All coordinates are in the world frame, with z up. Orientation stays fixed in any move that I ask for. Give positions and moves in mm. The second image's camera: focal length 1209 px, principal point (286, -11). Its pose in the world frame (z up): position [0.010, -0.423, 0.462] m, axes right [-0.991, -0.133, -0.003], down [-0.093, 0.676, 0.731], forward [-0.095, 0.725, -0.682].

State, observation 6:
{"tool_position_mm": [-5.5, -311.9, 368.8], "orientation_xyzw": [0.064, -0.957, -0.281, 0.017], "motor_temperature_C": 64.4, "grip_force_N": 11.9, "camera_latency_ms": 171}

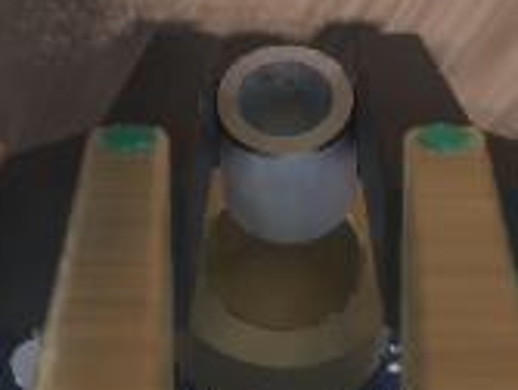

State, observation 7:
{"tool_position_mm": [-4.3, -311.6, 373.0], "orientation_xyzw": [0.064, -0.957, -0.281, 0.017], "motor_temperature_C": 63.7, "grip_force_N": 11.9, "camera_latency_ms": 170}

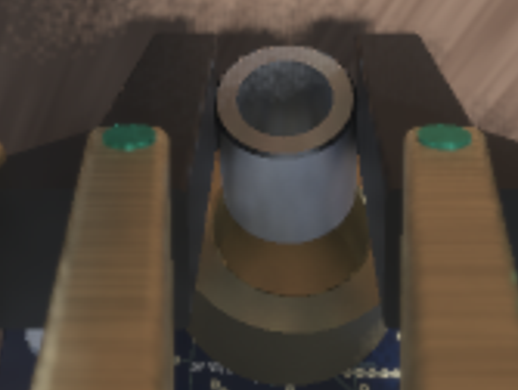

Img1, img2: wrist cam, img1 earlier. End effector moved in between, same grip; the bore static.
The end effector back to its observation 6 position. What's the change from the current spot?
[-1.2, -0.3, -4.2]
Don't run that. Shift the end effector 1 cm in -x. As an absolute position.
[-14.3, -311.6, 373.0]
